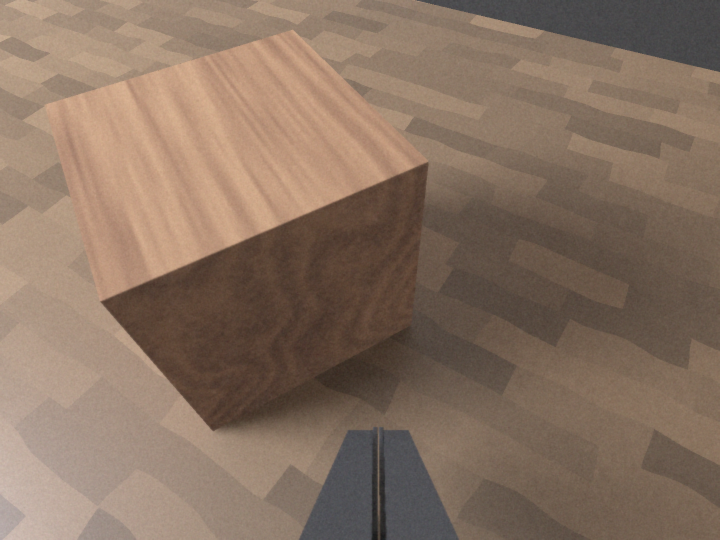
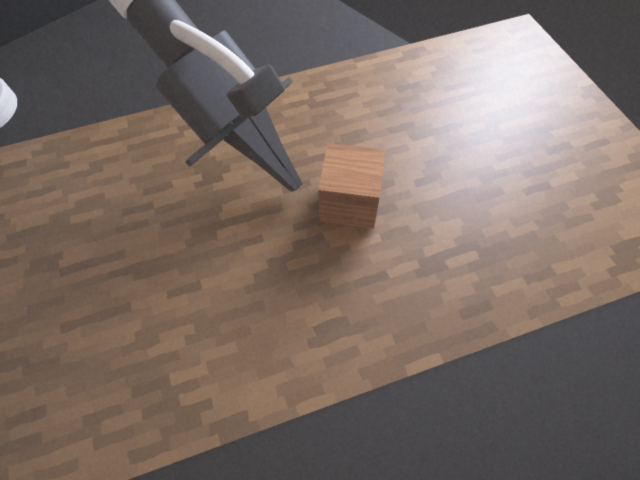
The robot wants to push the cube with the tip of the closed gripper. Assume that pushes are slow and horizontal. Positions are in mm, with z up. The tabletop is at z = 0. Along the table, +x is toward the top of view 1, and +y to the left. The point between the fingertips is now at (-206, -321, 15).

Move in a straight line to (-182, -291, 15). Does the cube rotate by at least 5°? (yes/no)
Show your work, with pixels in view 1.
The push goes from (378, 454) to (238, 342).
In view 1, it goes mostly left.
The center of mass is at (252, 229). Projected to the push's height, it's at (263, 262).
The push's line passes below the center of mass.
Pushing left, below the center of mass, turns it clockwise.
Answer: yes

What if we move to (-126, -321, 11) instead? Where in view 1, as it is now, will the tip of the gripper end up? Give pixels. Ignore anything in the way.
(372, 176)

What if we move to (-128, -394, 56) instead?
(713, 14)

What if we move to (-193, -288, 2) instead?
(230, 412)

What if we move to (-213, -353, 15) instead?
(557, 491)
